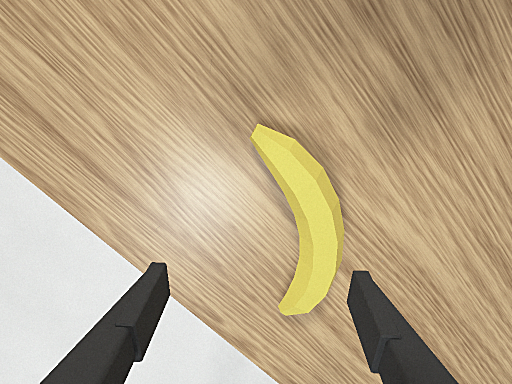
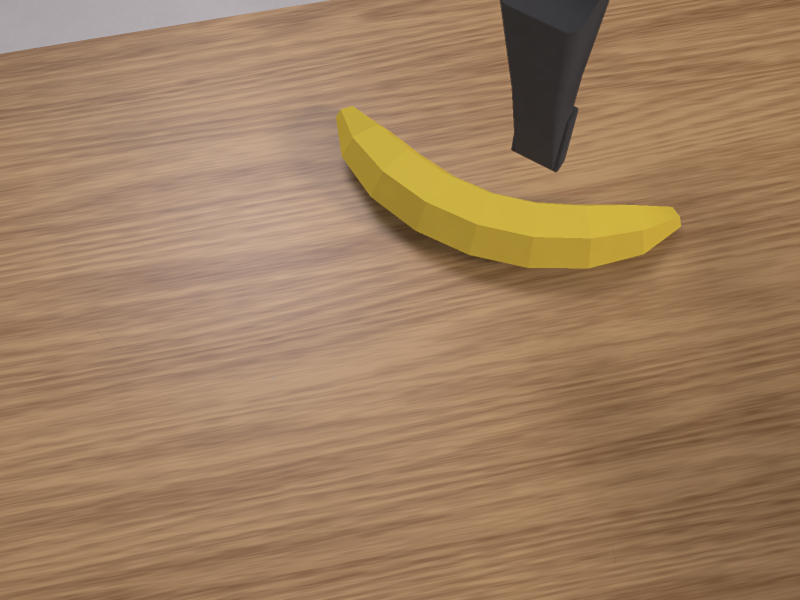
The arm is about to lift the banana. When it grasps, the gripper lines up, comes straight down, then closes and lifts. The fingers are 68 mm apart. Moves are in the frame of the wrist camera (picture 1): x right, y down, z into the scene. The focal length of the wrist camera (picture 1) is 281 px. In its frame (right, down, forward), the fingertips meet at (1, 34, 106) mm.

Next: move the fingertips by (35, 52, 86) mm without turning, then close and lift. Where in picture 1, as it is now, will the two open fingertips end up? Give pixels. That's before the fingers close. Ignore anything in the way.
(259, 315) and (359, 320)

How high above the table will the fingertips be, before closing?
14 mm

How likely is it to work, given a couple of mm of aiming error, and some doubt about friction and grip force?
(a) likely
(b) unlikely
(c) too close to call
b
